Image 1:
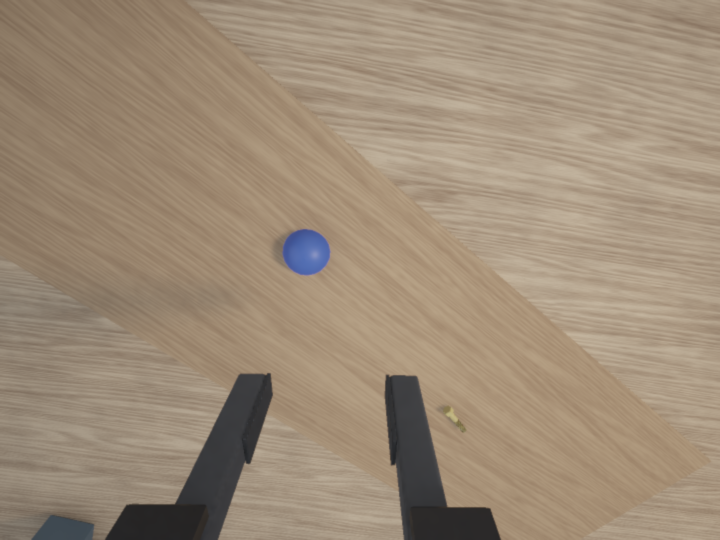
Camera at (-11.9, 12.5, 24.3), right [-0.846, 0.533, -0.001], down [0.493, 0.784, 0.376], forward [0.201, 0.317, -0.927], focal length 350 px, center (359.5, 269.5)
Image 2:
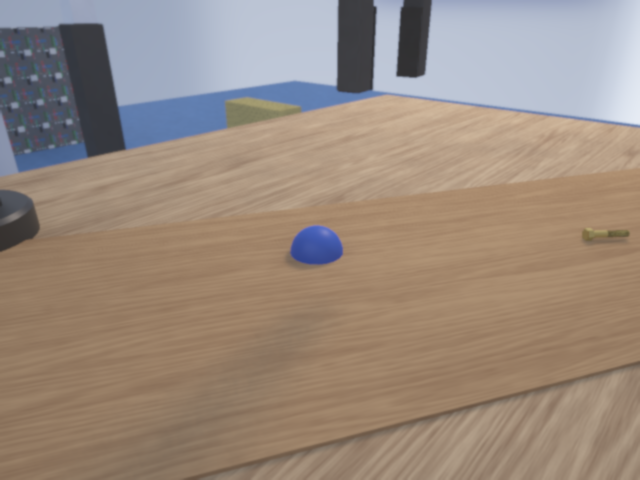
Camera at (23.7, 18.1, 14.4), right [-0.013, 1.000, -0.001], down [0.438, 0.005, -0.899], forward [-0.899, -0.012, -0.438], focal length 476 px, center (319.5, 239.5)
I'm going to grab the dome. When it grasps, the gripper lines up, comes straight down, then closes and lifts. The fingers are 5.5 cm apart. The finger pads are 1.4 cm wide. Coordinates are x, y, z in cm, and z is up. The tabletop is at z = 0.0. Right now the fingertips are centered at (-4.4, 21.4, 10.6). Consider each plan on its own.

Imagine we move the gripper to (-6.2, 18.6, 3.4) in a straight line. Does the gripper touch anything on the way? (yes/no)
no

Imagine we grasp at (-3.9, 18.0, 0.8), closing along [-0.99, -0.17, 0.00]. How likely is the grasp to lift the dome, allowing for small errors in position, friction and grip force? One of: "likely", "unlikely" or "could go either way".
could go either way

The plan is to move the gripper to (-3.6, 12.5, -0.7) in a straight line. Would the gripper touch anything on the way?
Yes

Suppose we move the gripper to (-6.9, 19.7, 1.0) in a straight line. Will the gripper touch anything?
Yes.
